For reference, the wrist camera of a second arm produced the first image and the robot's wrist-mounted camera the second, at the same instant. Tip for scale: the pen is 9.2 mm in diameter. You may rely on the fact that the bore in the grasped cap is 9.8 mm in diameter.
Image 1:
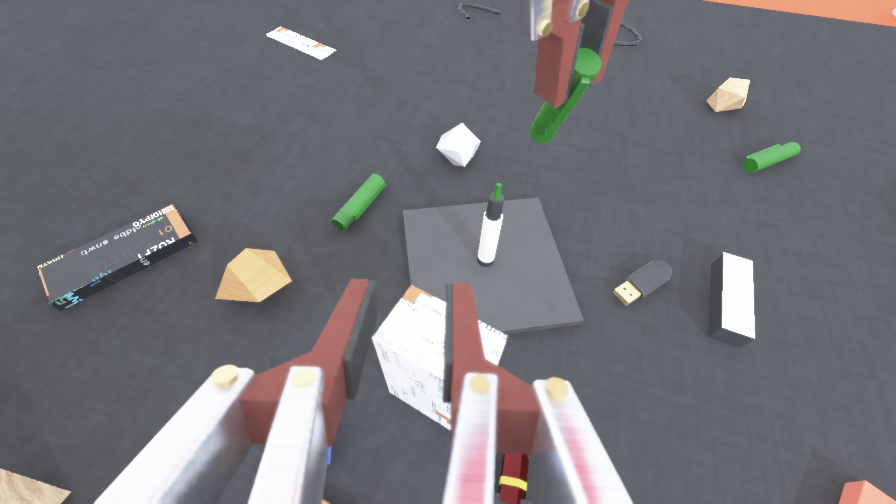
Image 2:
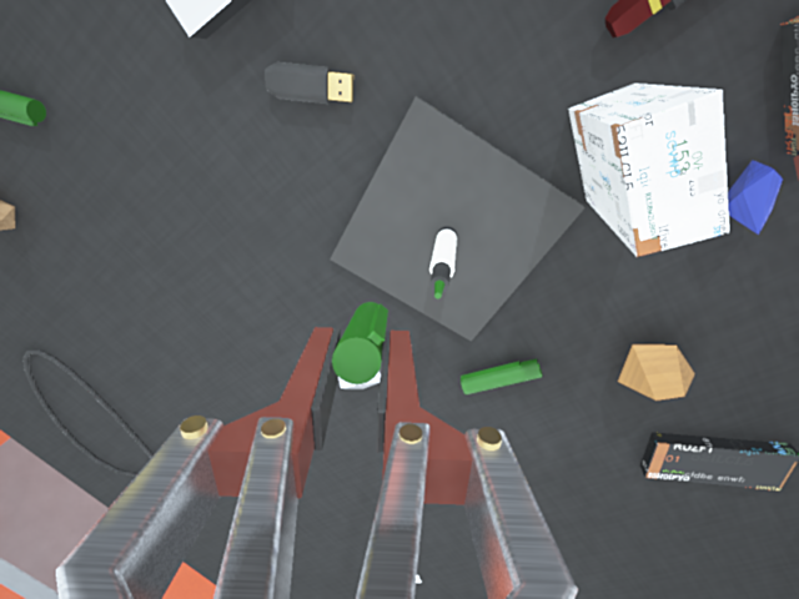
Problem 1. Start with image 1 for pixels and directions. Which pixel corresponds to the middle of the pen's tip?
[499, 184]
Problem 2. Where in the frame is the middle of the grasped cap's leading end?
[540, 133]
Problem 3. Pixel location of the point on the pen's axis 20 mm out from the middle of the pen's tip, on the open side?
[504, 155]
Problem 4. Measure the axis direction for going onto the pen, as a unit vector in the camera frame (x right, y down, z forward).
[-0.02, 0.57, 0.82]
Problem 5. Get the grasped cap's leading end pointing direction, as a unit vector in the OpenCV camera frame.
[-0.11, 0.24, 0.96]
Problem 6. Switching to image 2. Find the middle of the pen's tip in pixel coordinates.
[437, 295]
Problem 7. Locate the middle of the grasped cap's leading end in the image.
[370, 317]
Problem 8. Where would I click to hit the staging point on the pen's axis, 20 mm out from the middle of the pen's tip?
[434, 320]
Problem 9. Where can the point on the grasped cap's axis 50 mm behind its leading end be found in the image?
[357, 359]
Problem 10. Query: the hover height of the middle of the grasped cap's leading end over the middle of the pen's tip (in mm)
23.5 mm
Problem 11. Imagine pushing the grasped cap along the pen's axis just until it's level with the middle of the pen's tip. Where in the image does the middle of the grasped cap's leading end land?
[382, 289]
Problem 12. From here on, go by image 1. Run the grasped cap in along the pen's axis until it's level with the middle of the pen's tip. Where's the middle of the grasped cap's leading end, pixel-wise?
[531, 167]
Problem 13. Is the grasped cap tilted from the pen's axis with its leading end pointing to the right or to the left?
left
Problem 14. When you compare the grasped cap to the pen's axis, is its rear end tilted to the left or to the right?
right
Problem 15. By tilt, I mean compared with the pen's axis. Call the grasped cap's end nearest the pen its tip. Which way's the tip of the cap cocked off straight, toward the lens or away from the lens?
Away
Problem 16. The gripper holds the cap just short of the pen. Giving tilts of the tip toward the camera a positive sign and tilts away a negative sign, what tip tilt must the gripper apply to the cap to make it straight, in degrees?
+19°
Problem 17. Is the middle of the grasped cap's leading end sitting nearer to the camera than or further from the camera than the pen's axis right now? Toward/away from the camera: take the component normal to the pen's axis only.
further
